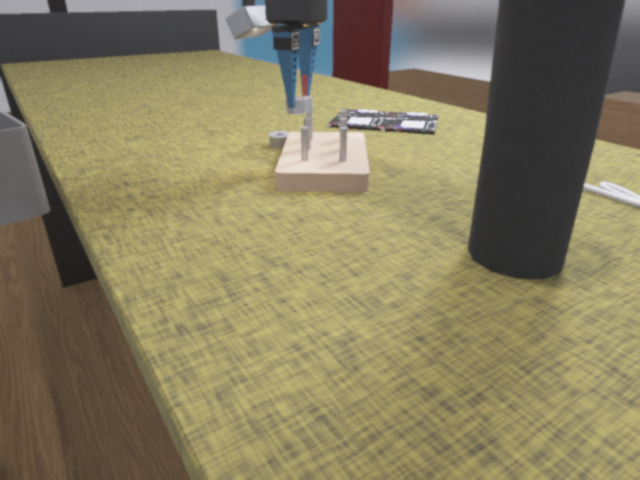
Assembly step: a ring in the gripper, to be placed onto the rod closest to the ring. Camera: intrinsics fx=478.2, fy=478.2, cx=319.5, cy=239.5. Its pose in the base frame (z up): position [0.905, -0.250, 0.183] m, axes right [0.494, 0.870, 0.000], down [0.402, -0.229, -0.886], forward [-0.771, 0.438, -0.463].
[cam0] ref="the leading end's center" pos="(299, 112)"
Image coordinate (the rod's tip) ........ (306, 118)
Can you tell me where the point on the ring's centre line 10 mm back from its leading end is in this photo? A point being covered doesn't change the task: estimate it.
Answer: (299, 102)

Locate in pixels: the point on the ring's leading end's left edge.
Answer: (286, 113)

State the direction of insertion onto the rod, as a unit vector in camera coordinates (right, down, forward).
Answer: [0.00, 0.89, 0.46]

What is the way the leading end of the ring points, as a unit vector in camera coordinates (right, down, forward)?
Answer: [0.09, 0.92, 0.39]

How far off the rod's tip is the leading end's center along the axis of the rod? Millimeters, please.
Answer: 6.6 mm

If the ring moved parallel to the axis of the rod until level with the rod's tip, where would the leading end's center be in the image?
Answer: (300, 118)

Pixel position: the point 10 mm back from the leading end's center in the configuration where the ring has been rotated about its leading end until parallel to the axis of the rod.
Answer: (299, 103)

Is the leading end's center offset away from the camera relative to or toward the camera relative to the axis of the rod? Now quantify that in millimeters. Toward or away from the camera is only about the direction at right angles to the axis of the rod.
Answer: Unclear from this view: probably between 13.0 mm toward and 7.0 mm away. A closer look or another angle would help.

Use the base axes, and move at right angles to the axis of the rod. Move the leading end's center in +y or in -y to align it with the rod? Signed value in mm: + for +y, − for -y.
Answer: 6.3

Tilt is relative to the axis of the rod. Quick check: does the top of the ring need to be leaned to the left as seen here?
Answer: No.

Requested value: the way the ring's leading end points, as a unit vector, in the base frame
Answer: [0.11, 0.04, -0.99]

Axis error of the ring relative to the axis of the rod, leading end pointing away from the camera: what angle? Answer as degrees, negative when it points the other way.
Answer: -4.6

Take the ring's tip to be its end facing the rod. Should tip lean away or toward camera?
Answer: away

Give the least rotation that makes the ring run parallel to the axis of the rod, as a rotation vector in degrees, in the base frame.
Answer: [-2, 6, 0]

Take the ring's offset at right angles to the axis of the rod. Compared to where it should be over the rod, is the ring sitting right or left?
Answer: left

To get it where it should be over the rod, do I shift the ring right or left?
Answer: right
